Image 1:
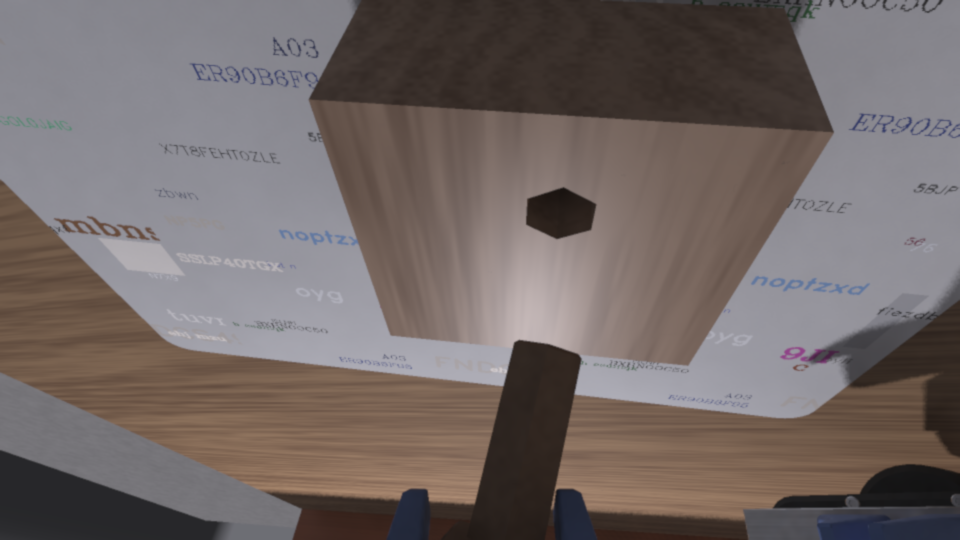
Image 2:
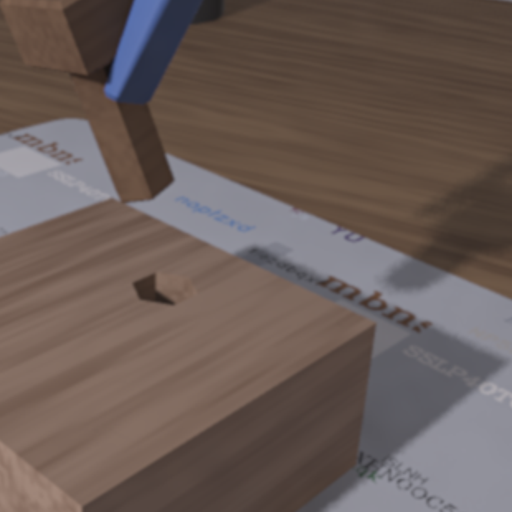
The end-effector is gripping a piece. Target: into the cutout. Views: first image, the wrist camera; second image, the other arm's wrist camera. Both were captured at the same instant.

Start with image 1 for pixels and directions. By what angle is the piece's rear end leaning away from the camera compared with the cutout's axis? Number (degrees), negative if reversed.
19.0
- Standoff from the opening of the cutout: 2.72 cm
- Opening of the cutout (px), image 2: (164, 288)
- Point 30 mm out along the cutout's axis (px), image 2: (169, 167)
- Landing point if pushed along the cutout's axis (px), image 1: (555, 236)
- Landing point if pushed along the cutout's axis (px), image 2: (141, 297)
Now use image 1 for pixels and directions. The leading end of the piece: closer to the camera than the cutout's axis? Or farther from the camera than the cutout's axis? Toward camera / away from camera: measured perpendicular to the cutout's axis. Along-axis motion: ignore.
Farther
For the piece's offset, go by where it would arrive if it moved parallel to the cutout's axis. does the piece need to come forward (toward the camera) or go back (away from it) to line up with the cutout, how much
forward, 6.8 mm
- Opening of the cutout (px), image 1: (560, 214)
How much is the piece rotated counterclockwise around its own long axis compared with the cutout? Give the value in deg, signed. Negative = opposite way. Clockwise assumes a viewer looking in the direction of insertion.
0.0
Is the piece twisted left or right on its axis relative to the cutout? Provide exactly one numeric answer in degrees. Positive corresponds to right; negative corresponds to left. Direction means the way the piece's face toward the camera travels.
0.0
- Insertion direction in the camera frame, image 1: [0.12, -0.80, 0.59]
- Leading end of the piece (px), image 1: (548, 349)
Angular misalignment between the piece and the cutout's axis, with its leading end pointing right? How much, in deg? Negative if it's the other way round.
8.9
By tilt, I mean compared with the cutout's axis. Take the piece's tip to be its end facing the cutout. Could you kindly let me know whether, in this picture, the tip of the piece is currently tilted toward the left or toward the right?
The tip is tilted toward the right.
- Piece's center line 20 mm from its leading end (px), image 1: (522, 461)
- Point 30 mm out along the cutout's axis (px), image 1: (551, 345)
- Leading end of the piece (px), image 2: (145, 187)
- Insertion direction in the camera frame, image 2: [-0.05, 0.92, 0.39]
